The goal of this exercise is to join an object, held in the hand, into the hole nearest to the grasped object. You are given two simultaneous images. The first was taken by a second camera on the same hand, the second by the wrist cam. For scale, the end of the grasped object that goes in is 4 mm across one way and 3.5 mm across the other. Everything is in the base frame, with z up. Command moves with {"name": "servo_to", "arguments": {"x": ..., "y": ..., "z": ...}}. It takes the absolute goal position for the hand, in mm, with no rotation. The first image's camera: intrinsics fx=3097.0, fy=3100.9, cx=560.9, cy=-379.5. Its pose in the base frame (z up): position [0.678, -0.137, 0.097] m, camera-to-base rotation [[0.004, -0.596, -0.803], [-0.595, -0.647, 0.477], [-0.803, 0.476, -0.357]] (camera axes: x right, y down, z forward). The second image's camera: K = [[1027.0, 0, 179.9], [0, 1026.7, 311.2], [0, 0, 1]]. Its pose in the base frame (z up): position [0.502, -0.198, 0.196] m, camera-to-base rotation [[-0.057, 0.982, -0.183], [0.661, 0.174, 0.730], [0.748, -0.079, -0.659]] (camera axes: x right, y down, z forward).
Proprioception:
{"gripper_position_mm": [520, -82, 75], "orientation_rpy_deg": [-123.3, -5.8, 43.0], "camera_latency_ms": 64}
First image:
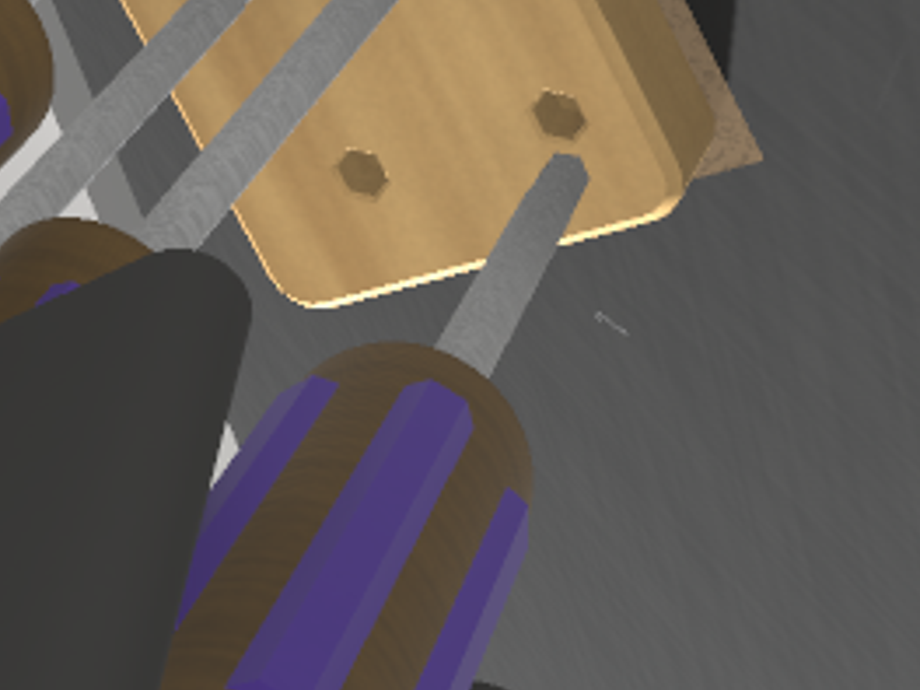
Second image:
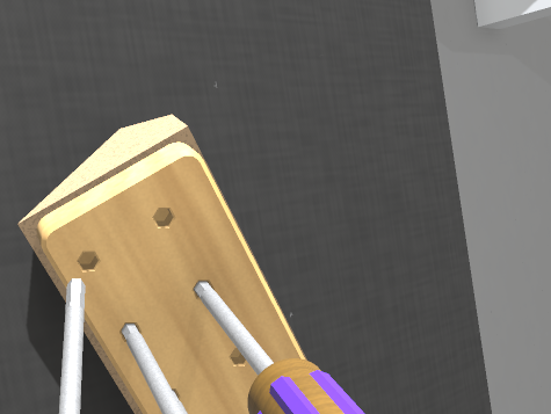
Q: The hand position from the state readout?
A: [520, -82, 75]
